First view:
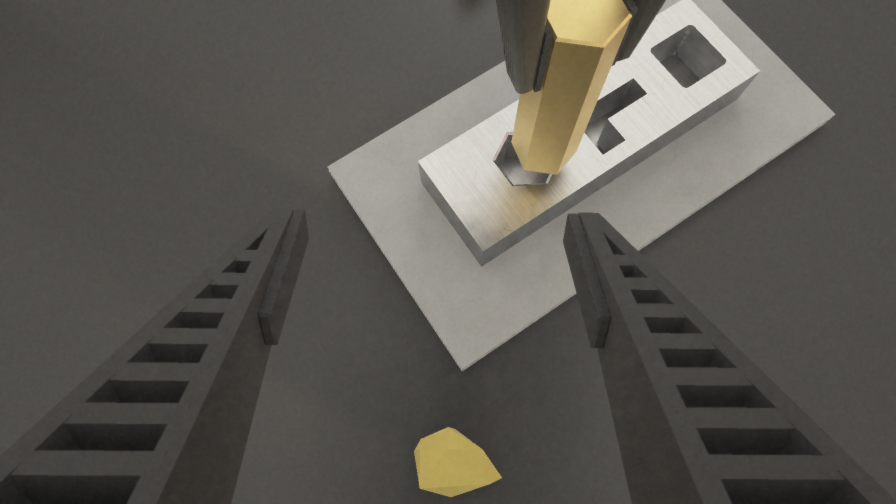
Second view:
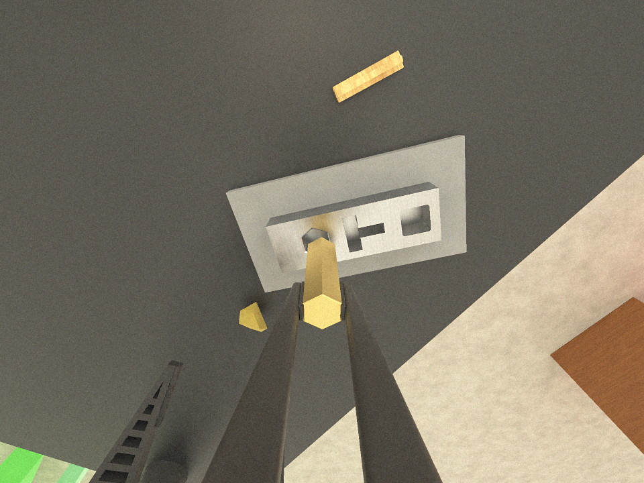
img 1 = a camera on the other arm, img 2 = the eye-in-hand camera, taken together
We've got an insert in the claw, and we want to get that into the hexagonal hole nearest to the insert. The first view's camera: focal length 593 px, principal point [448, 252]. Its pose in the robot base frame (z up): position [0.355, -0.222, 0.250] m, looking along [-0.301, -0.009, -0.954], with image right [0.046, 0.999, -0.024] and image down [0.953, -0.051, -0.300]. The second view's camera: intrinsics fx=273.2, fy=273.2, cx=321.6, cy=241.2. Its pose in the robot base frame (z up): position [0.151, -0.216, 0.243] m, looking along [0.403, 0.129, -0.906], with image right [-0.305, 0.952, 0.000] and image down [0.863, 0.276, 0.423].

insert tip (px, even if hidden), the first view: [543, 147]
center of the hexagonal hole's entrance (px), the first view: [526, 157]
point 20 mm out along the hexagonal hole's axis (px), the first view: [532, 133]
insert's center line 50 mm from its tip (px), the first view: [565, 71]
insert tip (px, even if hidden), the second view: [321, 250]
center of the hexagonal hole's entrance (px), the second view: [316, 242]
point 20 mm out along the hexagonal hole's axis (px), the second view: [315, 253]
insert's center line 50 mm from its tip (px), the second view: [321, 284]
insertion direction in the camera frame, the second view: [0.00, -0.42, 0.91]
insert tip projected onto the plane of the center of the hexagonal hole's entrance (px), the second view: [321, 245]
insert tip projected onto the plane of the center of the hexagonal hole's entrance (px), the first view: [540, 159]

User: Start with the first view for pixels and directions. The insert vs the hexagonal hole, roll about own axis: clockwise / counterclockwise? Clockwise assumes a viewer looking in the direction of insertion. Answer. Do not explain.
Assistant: clockwise

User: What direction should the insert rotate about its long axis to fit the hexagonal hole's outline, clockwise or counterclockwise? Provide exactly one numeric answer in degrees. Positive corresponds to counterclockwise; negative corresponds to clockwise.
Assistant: 13

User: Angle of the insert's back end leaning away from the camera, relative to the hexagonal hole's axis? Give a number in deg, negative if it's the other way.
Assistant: 0

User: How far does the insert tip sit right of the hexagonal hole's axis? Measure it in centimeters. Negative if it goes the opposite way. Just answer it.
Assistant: 0.55
